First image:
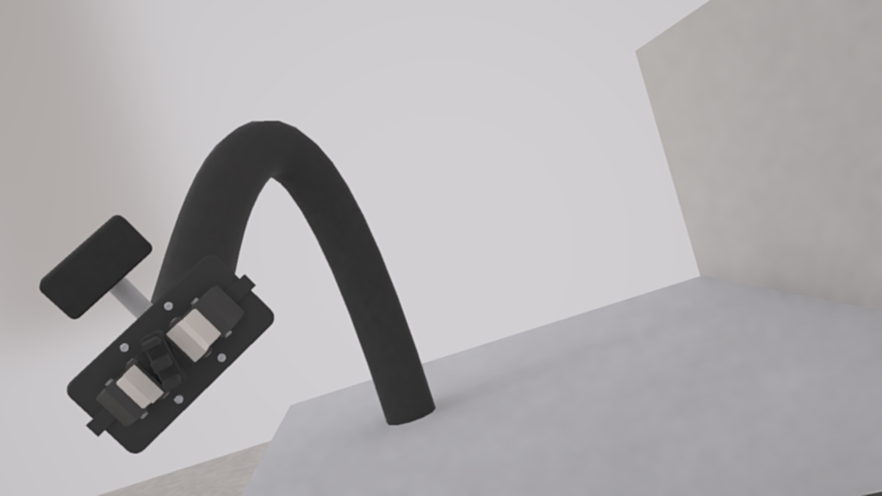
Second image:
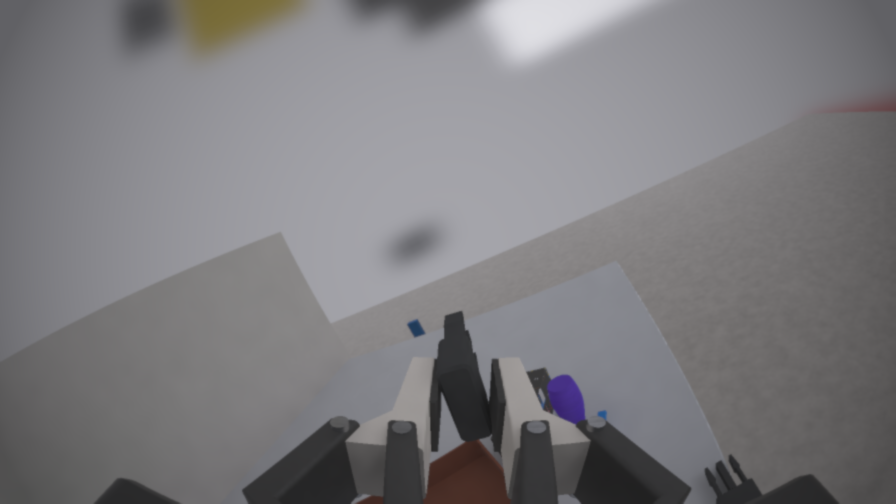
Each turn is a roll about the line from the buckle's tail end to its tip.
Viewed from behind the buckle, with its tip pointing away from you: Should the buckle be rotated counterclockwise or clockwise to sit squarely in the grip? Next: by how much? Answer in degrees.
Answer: clockwise, 17 deg
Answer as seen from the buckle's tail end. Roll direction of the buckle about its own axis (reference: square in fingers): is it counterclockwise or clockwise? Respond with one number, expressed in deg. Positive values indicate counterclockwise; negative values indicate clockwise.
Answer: 17
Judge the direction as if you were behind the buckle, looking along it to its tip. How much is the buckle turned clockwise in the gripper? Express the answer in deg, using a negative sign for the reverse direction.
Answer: -17
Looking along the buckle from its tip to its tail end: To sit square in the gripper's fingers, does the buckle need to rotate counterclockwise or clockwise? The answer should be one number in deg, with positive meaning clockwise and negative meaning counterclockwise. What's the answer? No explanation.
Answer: -17
